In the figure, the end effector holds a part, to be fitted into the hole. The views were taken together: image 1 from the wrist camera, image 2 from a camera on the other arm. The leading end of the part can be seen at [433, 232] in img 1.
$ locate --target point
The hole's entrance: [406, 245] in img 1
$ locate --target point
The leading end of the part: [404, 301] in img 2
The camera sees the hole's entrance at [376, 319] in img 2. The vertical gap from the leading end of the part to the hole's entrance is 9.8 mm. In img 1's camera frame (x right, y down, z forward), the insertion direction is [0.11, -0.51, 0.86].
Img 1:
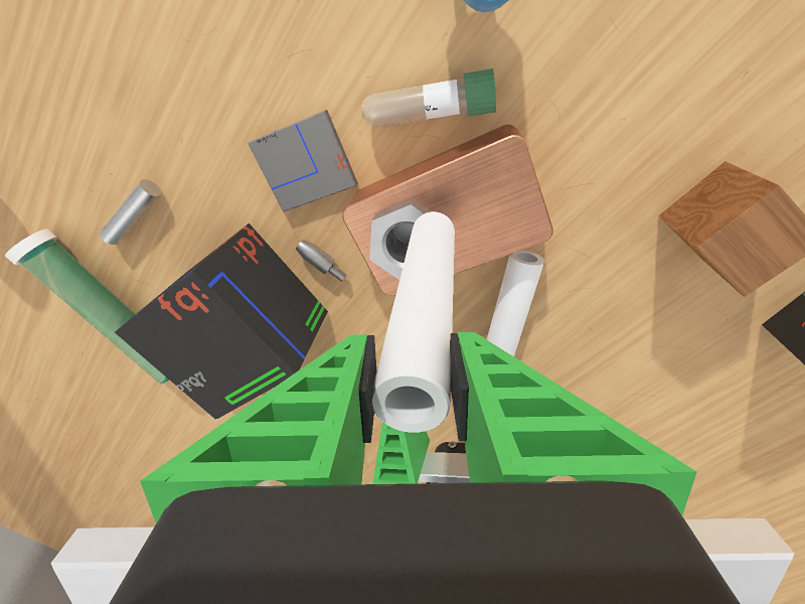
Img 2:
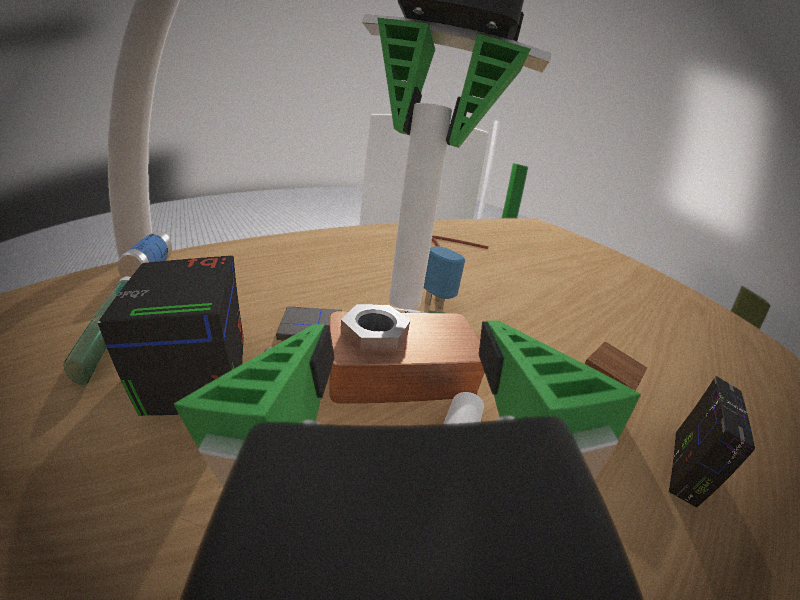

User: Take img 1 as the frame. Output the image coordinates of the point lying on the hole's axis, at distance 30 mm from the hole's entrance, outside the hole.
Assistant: [399, 274]

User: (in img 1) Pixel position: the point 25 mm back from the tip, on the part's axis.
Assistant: [430, 256]

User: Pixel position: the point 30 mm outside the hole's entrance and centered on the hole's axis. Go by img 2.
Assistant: [381, 271]

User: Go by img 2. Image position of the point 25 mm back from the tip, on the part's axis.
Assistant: [410, 261]

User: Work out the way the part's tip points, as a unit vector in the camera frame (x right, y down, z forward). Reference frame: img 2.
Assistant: [-0.12, 0.88, 0.46]

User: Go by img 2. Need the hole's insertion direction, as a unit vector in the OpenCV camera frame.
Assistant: [-0.12, 0.88, 0.46]

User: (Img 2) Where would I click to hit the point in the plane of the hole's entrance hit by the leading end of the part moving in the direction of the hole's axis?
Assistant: [402, 315]

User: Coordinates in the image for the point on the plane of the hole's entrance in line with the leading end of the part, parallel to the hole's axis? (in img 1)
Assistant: [434, 224]

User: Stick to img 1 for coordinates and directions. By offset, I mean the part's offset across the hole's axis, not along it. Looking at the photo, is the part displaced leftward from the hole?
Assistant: No

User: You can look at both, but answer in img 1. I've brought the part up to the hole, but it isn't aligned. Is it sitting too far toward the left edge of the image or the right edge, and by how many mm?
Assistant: The right edge, 10.7 mm

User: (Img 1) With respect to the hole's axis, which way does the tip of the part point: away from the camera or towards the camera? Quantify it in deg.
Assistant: 0°

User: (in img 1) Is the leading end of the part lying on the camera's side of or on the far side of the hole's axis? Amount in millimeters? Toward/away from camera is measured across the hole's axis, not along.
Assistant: 13.0 mm to the camera's side

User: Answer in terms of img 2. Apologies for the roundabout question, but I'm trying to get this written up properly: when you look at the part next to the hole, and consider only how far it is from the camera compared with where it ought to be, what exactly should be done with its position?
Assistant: Move it closer to the camera

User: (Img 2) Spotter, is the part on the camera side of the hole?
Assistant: No

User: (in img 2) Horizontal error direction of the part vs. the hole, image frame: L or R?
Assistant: R

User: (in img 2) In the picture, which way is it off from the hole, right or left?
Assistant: right
